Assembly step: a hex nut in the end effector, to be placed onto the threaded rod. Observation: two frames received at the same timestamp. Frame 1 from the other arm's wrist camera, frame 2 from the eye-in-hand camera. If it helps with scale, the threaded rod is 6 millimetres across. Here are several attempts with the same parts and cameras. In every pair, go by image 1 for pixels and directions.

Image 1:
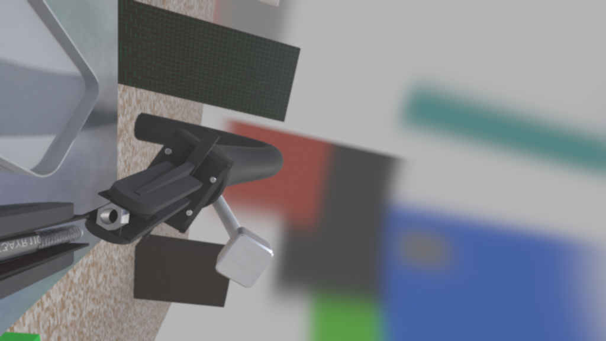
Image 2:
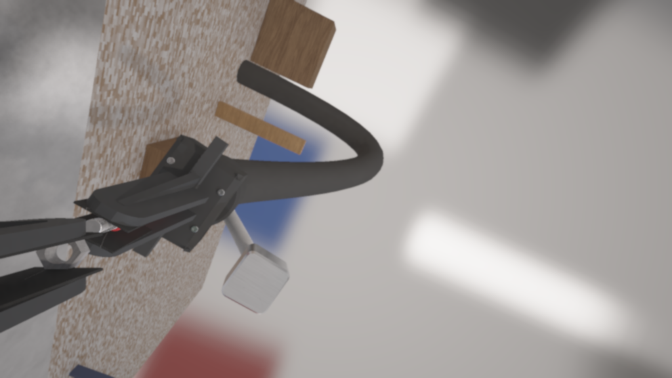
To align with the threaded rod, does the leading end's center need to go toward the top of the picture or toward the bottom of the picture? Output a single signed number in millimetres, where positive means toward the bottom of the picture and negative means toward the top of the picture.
3.7

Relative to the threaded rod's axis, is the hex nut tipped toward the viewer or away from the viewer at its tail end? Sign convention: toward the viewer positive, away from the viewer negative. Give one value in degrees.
-5

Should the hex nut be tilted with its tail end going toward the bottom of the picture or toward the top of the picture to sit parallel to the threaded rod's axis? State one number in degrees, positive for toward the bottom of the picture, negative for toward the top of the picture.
-5

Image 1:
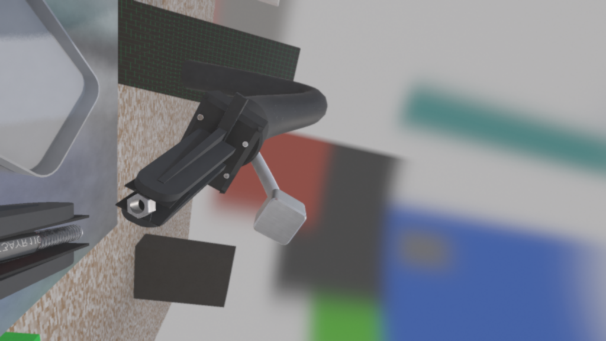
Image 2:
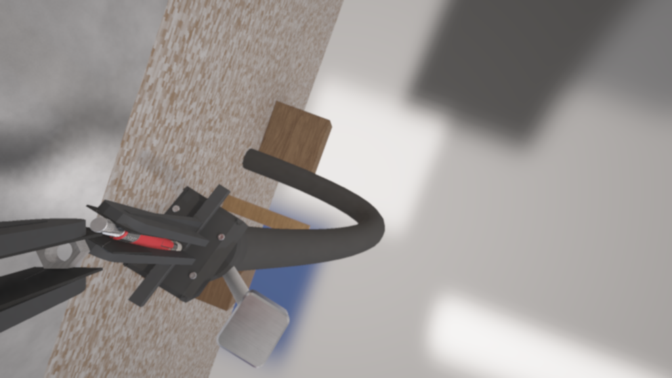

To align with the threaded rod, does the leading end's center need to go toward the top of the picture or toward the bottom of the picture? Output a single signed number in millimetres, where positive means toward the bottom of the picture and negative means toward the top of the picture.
6.0

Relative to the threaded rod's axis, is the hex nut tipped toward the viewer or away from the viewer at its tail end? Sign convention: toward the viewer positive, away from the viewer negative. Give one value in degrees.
6

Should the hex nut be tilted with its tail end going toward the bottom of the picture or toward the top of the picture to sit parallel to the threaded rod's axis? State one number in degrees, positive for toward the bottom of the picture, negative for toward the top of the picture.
6
